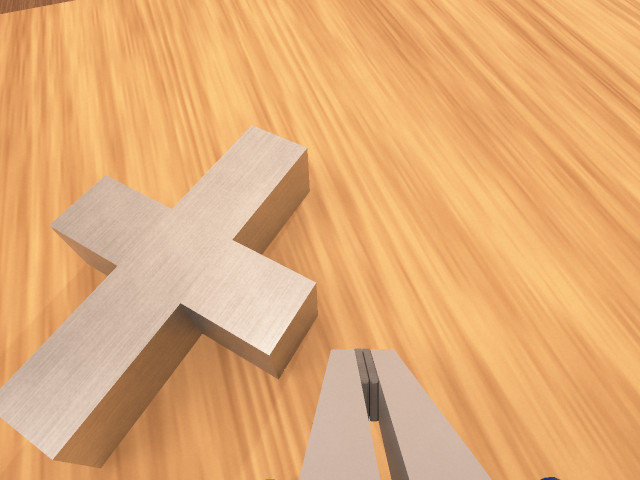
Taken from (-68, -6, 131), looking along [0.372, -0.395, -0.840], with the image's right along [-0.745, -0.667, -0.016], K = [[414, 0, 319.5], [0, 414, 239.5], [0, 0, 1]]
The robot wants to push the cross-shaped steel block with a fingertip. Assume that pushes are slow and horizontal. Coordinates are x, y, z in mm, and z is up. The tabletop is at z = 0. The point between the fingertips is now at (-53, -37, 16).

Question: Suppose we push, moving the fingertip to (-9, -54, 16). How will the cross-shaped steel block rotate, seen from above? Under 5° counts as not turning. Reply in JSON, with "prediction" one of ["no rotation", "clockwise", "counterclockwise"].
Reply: {"prediction": "counterclockwise"}

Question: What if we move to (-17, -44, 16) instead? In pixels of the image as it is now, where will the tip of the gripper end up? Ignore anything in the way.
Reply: (287, 272)

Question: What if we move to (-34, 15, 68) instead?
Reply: (43, 447)
